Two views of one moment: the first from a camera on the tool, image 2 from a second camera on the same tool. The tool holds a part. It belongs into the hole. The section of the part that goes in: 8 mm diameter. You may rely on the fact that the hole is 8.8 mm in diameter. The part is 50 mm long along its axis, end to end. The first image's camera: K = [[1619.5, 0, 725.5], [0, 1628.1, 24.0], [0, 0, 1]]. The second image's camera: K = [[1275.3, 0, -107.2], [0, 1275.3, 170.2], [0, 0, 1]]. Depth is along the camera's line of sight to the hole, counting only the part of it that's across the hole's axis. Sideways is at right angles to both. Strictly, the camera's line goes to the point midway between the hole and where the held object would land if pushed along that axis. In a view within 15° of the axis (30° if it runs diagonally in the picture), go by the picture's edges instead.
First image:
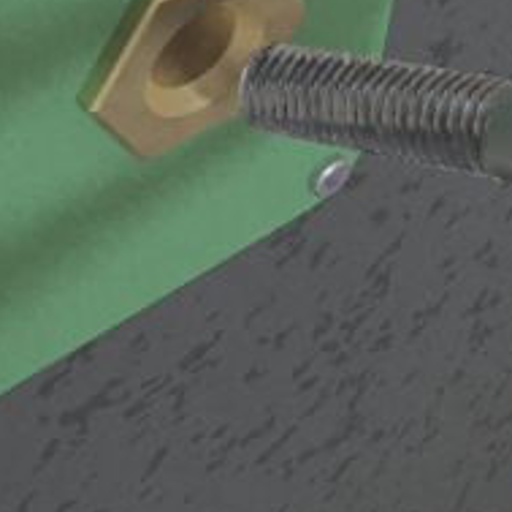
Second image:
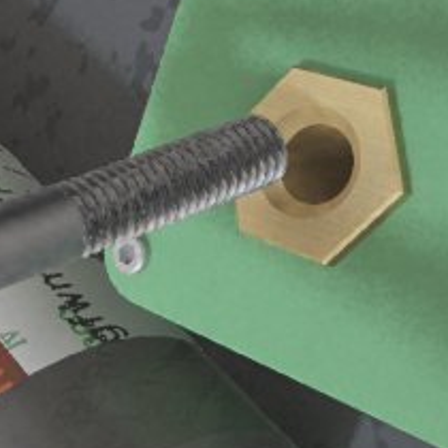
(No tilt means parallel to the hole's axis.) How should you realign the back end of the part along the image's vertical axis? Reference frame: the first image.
Tilt it down
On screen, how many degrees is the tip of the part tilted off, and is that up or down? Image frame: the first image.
22.1°, down
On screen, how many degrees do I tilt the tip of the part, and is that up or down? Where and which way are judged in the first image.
22.1°, up
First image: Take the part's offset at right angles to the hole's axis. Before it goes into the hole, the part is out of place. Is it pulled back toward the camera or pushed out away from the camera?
Pushed out
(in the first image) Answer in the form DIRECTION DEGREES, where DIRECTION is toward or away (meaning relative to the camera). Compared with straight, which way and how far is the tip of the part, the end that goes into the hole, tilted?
away 19.3
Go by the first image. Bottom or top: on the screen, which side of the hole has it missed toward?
top
